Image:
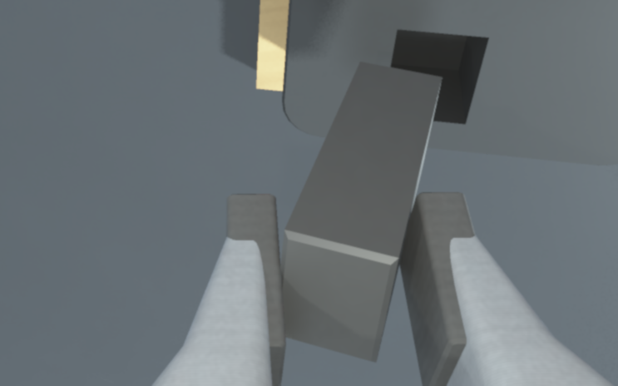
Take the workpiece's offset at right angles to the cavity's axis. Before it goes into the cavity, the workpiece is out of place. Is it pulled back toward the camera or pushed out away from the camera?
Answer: Pulled back

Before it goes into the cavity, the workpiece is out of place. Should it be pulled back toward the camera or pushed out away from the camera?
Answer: Pushed out

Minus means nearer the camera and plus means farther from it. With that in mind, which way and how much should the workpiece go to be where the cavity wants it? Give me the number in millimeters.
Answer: +2 mm

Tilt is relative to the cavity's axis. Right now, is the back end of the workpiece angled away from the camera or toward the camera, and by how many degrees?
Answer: Toward the camera, 11 degrees

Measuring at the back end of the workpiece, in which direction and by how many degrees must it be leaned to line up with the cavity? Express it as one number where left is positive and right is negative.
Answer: -9°

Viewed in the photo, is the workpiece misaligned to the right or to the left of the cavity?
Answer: Left
